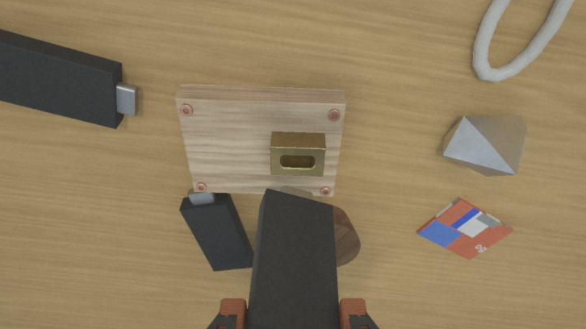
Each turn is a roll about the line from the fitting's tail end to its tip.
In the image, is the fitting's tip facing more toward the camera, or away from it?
away
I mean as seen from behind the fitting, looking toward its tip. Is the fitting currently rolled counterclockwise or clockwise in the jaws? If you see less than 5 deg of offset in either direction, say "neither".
clockwise
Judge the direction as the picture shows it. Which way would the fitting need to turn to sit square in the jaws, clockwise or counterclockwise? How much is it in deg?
counterclockwise, 18.5 deg
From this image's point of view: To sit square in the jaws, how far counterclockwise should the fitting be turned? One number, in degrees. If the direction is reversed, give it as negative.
18.5
